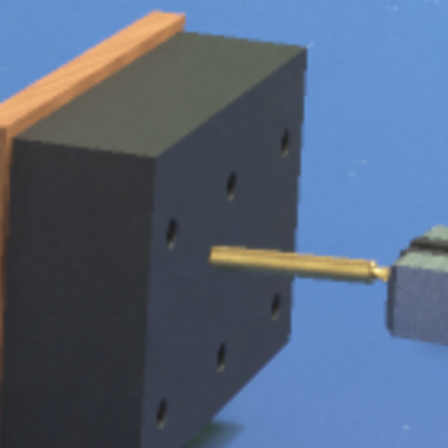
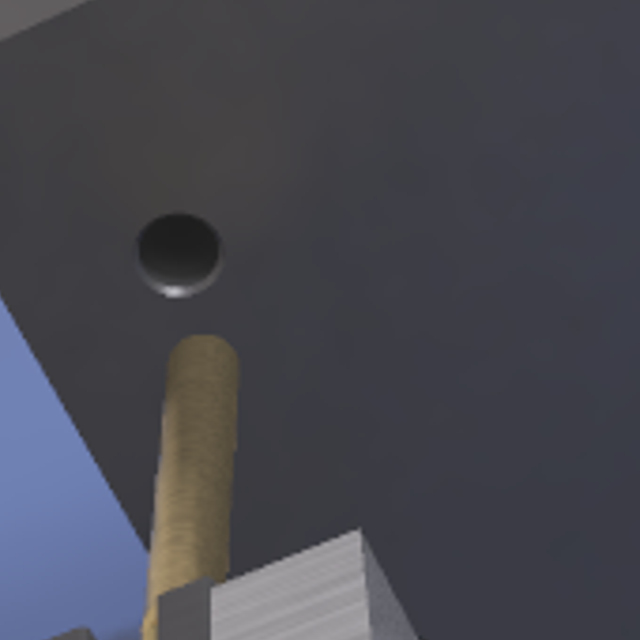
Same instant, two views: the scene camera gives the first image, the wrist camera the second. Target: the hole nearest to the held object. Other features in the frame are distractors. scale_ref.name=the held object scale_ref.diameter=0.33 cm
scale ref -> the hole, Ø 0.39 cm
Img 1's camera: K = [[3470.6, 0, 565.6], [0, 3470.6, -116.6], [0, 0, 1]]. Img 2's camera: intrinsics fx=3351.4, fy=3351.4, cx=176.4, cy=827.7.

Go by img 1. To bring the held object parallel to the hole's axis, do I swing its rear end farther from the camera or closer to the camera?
Farther
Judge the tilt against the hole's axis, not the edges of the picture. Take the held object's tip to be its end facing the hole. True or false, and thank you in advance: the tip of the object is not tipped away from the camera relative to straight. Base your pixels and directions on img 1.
False
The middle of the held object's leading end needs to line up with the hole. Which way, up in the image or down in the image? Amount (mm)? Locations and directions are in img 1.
2.6 mm up
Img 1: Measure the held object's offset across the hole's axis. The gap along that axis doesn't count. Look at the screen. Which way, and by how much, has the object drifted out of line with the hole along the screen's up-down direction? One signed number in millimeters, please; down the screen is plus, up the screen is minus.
+2.6 mm
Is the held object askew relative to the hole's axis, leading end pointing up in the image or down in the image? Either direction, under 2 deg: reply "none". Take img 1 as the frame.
Down
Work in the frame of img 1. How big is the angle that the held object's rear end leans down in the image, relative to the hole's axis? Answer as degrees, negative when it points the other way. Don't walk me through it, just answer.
-2
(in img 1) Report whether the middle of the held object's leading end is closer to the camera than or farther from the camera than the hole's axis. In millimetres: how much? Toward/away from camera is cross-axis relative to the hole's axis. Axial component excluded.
0.8 mm farther
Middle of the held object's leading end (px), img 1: (211, 257)
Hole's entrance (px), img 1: (171, 233)
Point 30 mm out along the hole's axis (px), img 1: (375, 261)
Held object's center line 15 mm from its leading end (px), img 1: (313, 267)
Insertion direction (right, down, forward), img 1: [-0.97, -0.11, 0.21]
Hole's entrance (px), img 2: (178, 254)
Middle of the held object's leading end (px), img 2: (204, 363)
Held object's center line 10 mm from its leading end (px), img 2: (195, 467)
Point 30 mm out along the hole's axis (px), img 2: (178, 602)
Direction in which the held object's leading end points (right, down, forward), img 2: [0.04, -0.58, 0.82]
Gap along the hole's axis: 6.1 mm
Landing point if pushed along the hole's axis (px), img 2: (203, 300)
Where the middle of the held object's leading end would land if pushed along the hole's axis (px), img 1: (170, 251)
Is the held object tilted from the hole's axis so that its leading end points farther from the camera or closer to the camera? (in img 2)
Farther
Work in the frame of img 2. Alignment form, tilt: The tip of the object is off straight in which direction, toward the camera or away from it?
The tip is off straight by 2° away from the camera.
